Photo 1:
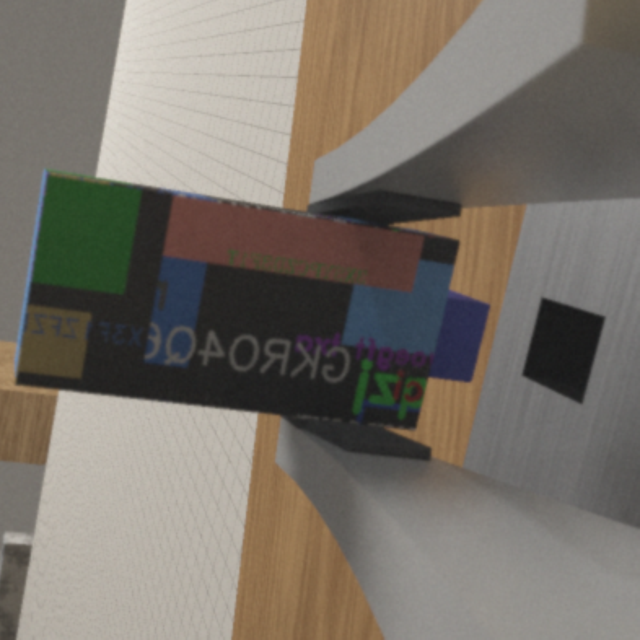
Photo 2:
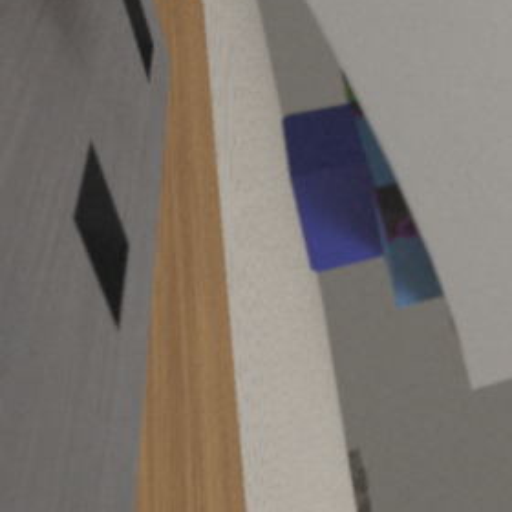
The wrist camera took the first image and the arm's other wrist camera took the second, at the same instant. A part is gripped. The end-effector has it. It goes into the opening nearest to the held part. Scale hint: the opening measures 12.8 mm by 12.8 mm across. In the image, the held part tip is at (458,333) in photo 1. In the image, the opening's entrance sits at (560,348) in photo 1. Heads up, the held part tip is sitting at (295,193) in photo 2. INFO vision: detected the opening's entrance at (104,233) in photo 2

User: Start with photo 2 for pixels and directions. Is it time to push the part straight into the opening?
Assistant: Yes. It's lined up and straight, so push it straight in.

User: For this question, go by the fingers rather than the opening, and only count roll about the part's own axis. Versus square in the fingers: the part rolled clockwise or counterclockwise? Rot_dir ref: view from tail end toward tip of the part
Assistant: Clockwise
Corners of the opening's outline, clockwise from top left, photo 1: (541,296), (605,316), (582,405), (521,375)
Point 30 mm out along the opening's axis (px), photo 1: (372,321)
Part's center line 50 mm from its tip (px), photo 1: (117,285)
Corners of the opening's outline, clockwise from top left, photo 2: (90,138), (129,244), (118,333), (73,218)
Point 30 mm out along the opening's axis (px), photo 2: (432,163)
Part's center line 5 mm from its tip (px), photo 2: (348,181)
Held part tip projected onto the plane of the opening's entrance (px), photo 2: (104,234)
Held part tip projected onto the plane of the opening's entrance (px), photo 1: (560,347)
